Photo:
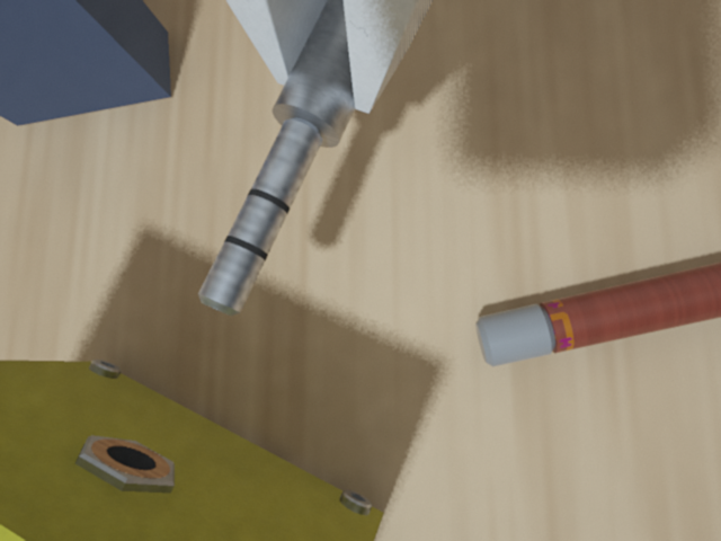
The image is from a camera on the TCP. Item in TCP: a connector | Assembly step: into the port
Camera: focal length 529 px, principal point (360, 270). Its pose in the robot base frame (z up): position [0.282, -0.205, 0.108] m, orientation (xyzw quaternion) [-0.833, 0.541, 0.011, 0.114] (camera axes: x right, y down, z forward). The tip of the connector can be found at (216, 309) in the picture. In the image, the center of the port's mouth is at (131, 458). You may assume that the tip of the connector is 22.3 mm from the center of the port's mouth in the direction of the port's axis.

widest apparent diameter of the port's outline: 52 px
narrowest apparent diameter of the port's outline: 19 px
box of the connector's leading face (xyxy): [201, 303, 231, 316]
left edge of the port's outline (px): (107, 449)
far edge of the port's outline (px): (136, 449)
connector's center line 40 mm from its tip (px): (332, 71)
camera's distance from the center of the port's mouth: 8.1 cm
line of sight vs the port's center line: 70°
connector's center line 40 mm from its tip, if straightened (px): (336, 62)
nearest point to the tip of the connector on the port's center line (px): (206, 305)
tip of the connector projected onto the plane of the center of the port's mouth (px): (143, 460)
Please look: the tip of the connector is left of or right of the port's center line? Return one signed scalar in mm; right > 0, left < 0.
1.5
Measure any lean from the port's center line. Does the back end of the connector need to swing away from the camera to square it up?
No
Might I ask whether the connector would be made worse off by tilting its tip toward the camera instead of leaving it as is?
Yes
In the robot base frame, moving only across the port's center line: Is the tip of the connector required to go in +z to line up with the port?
yes
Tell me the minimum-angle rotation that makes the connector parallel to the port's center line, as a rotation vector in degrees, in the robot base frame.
[0, -4, -2]
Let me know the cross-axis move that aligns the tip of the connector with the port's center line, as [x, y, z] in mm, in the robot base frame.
[0.0, 1.1, 1.2]
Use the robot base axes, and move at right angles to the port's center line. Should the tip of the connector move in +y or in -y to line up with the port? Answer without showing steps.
+y
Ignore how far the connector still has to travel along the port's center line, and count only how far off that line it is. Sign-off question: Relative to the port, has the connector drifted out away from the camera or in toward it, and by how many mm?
Out away from the camera, 0.6 mm
